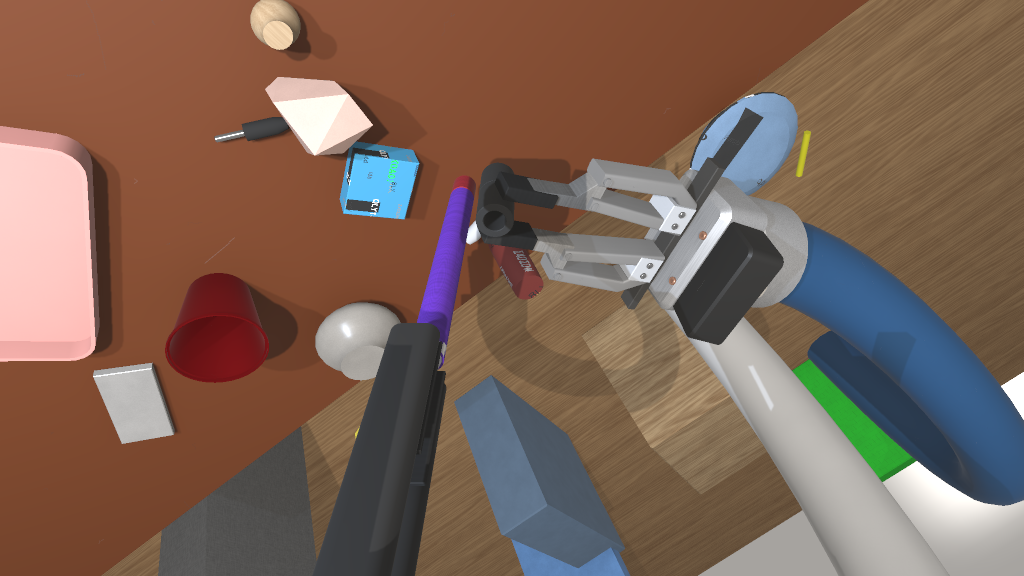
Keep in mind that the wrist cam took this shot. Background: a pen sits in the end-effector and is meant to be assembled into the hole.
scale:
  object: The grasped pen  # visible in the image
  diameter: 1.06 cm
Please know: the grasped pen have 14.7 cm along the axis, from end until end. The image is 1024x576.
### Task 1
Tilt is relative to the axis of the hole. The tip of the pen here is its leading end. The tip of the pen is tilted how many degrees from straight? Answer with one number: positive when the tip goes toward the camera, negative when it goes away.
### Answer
-2.9°
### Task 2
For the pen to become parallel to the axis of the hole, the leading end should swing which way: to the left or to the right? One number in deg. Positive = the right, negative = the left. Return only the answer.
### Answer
-0.9
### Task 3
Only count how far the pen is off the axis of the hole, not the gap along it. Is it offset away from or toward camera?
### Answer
Toward
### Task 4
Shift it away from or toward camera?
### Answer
Away
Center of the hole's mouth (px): [494, 221]
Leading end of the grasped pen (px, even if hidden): [465, 185]
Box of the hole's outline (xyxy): [483, 211, 505, 230]
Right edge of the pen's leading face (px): [474, 186]
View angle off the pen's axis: 24.3 deg
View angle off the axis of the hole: 30.1 deg
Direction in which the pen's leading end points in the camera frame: [0.03, -0.55, 0.84]
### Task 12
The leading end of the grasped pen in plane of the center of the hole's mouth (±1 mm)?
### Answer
No
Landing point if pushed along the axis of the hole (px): [466, 178]
